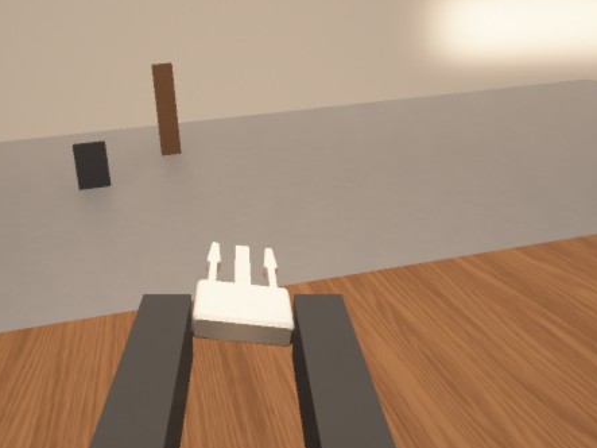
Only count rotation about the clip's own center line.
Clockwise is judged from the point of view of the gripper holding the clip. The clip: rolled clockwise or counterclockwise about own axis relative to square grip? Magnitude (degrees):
7° clockwise
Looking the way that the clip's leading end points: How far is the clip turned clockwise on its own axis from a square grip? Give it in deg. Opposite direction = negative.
7
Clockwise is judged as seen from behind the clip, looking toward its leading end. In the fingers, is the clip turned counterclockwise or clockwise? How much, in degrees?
7° clockwise
